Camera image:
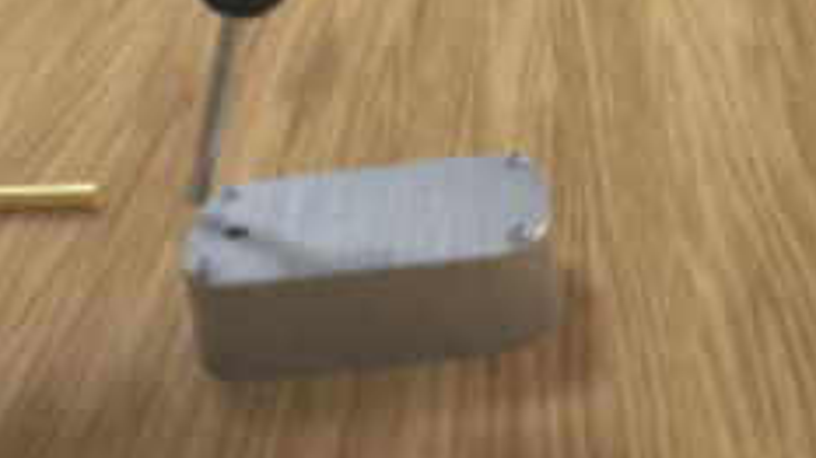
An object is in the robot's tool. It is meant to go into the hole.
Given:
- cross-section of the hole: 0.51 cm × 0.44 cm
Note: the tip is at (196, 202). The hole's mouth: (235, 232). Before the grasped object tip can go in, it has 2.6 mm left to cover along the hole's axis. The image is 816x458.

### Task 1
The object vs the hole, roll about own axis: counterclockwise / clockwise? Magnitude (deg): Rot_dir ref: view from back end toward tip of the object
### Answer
Unclear from this view: somewhere between 60° clockwise and 6° counterclockwise. I'd look again from closer, or from another side.
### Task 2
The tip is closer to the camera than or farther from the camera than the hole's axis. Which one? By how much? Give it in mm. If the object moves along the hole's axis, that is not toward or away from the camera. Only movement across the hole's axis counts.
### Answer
10 mm farther
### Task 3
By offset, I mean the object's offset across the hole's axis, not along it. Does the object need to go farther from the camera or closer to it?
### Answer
Closer to the camera, by 10 mm.
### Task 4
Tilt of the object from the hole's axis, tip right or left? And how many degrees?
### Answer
20° left
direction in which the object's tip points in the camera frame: [-0.22, 0.94, 0.26]
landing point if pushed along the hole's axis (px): (199, 214)
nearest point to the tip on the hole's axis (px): (233, 220)
